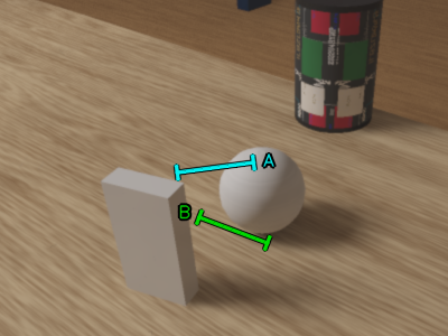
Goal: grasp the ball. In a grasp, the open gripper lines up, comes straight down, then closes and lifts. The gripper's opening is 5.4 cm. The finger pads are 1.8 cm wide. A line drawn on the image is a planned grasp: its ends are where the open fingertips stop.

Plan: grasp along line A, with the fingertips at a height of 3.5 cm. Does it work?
No.
